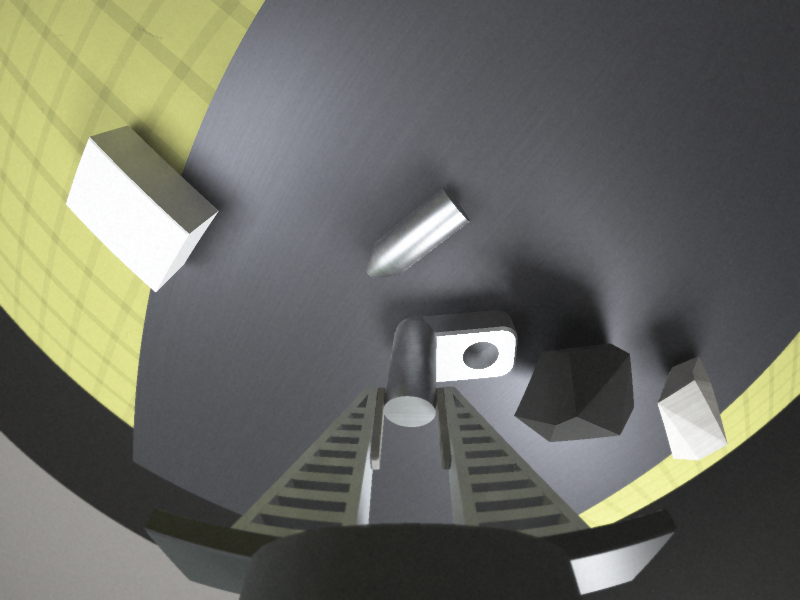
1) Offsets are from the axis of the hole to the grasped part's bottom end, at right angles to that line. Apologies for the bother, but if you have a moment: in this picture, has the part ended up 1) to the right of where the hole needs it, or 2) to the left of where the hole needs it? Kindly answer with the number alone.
2
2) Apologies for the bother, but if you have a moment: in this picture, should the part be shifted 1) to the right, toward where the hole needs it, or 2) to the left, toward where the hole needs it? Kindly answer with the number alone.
1
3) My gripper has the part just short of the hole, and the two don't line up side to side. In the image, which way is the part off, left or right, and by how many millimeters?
Left, 23.1 mm
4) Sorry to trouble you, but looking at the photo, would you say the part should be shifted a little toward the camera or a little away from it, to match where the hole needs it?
away
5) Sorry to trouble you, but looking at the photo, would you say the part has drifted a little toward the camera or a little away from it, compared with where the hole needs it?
toward
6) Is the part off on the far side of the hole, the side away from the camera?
No
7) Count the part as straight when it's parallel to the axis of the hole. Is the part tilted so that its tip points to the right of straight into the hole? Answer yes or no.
yes
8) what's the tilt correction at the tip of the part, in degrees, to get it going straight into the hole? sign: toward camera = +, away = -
-3°
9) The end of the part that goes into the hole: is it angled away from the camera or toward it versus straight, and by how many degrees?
Toward the camera, 3°
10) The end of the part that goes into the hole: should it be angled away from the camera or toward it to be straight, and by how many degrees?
Away from the camera, 3°
